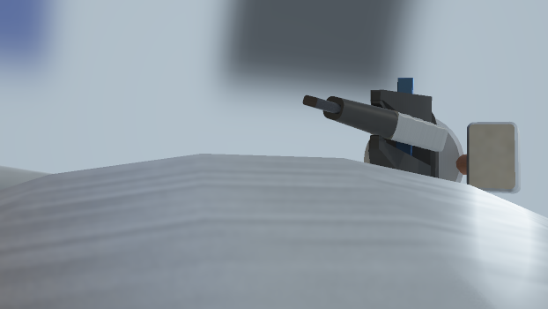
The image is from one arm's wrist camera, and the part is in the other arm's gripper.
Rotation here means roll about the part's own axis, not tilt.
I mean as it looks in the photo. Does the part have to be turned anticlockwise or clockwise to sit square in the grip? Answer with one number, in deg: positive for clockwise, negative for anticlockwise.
-15.9
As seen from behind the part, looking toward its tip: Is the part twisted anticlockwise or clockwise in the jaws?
Anticlockwise
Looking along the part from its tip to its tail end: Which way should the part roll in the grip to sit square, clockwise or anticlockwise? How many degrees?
15.9° anticlockwise
